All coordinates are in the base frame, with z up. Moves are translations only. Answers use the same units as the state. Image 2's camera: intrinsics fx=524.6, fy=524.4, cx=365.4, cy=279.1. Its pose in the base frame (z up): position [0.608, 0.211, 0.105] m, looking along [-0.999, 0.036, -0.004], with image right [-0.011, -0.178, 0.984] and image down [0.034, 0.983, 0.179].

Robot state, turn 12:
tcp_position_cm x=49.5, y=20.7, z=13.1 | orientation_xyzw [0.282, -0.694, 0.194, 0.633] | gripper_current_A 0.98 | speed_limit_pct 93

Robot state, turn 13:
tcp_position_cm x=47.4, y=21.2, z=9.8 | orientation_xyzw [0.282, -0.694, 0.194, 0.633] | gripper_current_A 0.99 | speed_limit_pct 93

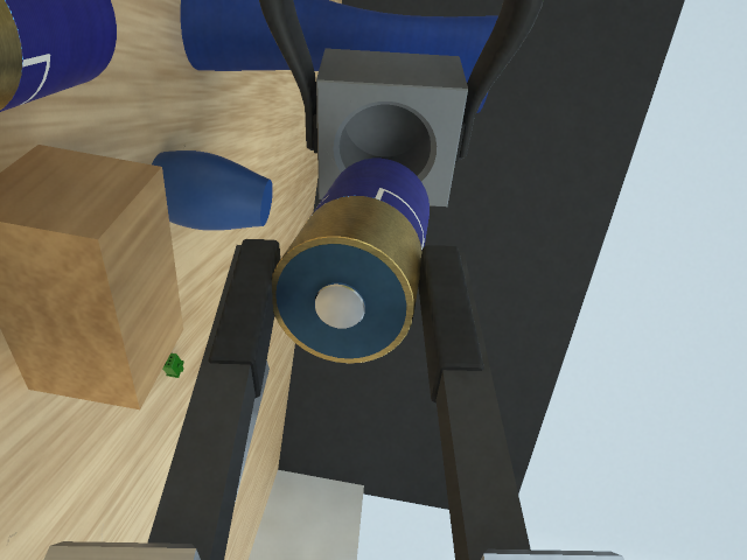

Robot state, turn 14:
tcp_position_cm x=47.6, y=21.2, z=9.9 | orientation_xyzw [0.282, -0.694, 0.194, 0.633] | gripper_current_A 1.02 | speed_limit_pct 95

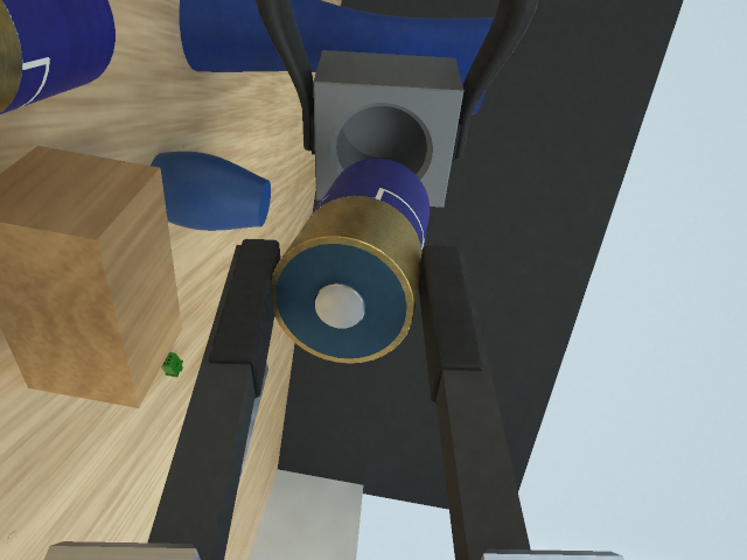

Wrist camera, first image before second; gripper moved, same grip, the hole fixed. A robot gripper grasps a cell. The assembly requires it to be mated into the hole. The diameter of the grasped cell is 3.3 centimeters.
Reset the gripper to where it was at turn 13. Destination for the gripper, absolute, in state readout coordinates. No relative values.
x=47.4, y=21.2, z=9.8
